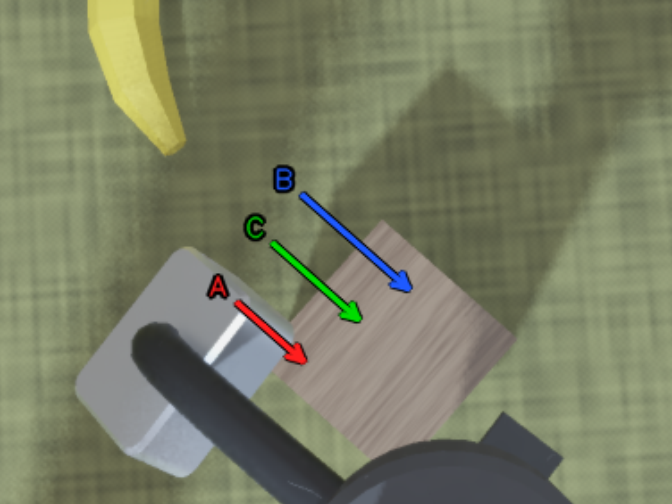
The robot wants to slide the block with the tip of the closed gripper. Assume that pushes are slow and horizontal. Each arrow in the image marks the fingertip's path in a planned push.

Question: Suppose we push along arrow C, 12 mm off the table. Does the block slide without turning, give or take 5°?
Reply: Yes.
